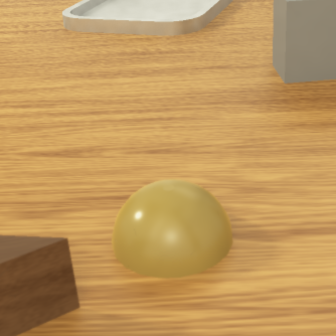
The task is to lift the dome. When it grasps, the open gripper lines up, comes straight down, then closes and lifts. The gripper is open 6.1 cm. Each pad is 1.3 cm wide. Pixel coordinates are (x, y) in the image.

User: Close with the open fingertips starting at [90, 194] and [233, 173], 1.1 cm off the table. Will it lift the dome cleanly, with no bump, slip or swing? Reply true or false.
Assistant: false
